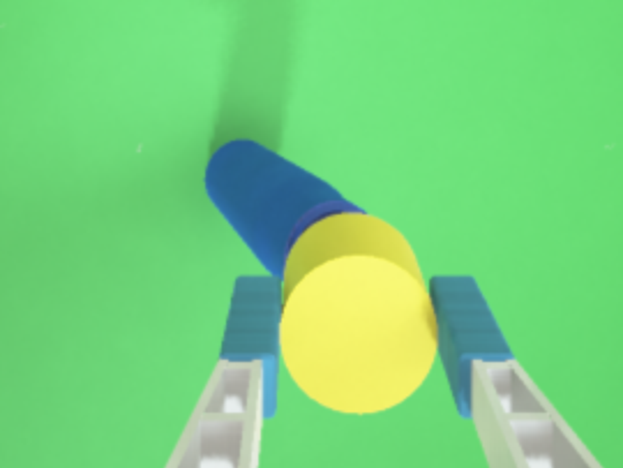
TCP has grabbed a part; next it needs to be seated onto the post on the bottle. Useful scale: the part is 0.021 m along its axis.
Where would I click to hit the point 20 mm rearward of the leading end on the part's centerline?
[358, 331]
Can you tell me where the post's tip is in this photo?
[335, 256]
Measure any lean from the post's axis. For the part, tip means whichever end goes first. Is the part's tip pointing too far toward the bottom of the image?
No
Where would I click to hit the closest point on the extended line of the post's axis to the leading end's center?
[358, 276]
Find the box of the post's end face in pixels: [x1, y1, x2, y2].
[286, 203, 381, 311]
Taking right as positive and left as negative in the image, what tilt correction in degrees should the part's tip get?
-18°
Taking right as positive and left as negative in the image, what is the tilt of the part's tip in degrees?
18°
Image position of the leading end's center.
[351, 280]
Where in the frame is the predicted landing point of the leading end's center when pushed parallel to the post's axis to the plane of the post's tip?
[328, 259]
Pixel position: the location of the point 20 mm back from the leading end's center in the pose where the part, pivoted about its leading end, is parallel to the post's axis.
[388, 313]
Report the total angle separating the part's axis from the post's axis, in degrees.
20°
